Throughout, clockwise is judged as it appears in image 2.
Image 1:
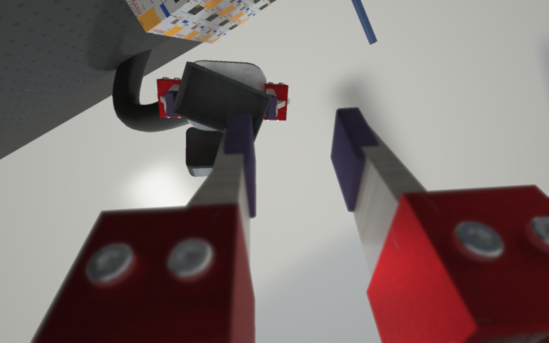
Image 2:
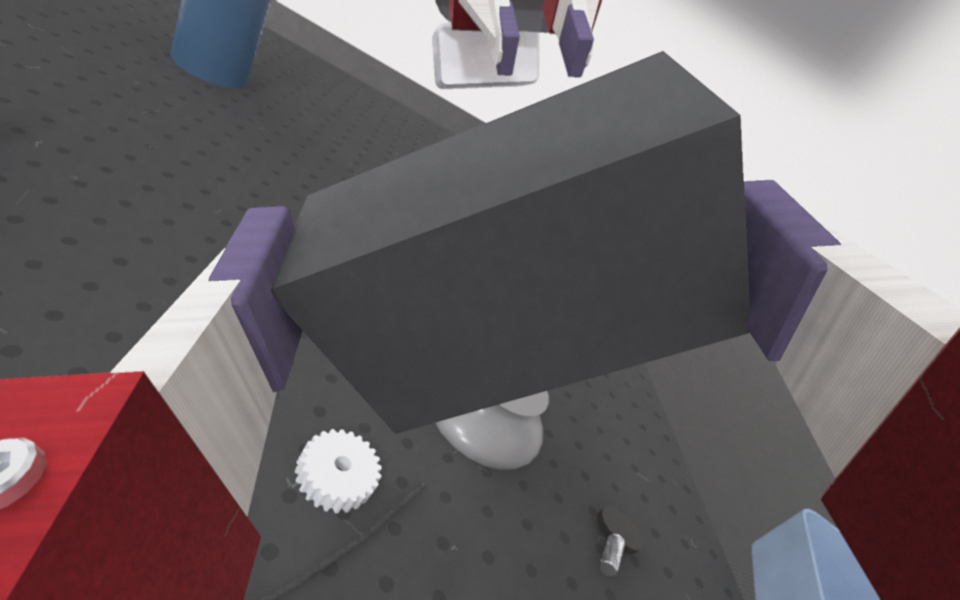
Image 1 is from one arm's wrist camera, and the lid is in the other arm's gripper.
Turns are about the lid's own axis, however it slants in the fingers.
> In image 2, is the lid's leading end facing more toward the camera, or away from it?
Away
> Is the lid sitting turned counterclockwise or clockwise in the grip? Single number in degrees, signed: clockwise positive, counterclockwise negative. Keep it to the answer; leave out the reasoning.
-20
